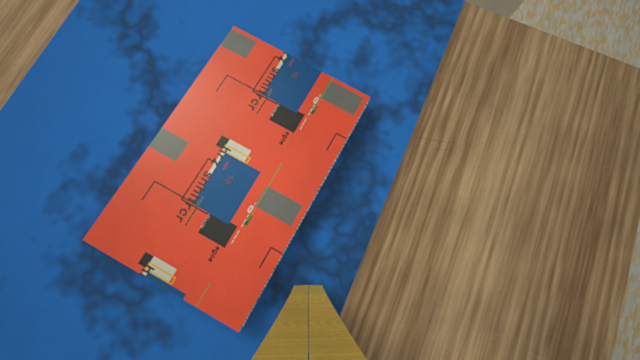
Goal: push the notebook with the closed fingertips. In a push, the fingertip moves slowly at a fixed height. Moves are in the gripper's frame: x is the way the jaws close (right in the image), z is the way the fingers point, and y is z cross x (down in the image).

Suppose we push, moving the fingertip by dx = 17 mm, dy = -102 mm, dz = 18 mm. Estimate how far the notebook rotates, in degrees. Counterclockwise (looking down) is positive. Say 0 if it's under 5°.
12

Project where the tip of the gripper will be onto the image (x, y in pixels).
[337, 110]

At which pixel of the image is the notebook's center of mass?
[238, 166]

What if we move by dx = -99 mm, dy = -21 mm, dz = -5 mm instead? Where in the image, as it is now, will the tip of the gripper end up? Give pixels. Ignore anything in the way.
[104, 263]

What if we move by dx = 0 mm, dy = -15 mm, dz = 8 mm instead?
[307, 265]

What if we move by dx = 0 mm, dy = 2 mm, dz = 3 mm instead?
[308, 300]

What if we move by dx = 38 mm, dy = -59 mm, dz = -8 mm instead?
[384, 182]
